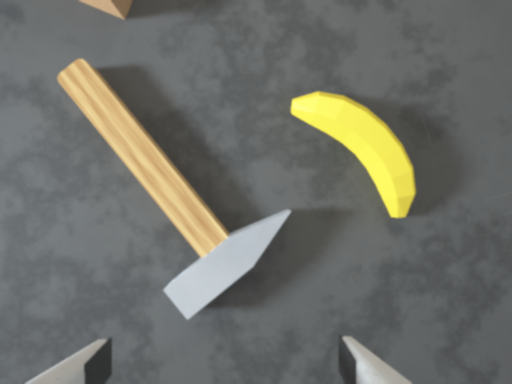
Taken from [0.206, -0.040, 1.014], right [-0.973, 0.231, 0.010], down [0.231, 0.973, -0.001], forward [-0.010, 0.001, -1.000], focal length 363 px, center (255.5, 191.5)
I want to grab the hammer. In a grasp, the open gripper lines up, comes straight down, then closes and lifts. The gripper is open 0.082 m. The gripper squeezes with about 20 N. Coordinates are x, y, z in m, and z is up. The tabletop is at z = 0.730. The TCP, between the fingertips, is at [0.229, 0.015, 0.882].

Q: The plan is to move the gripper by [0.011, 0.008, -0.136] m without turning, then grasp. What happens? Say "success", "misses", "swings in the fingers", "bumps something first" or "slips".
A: bumps something first

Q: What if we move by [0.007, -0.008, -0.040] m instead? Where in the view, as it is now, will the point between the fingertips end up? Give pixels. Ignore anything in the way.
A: [212, 303]

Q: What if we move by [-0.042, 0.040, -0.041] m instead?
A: [337, 376]
